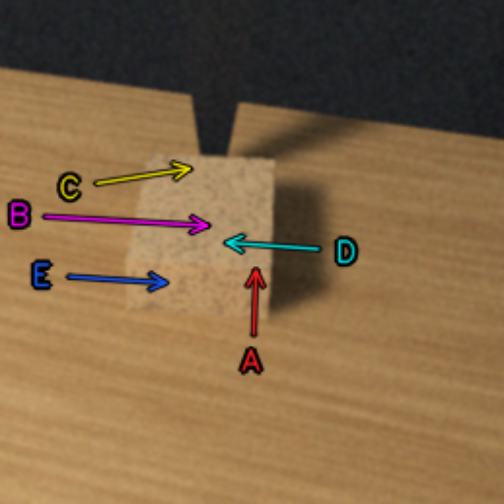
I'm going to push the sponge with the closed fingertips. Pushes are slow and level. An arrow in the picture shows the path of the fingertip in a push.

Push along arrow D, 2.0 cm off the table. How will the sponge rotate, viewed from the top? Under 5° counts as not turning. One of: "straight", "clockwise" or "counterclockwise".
clockwise
